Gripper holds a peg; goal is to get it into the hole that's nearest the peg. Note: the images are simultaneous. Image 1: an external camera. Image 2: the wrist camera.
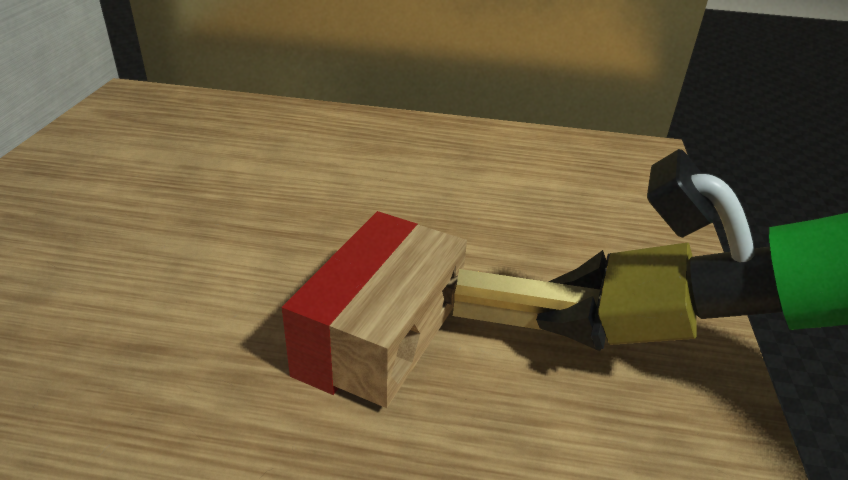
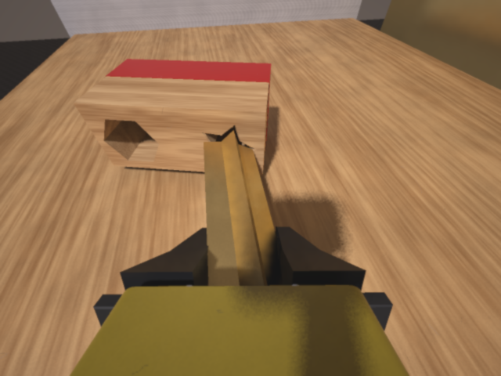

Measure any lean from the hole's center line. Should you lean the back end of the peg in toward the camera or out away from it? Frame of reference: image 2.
away

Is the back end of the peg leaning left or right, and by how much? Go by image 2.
Right, 14°

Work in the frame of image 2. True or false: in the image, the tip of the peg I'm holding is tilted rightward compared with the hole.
False

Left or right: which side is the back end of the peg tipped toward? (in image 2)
Right
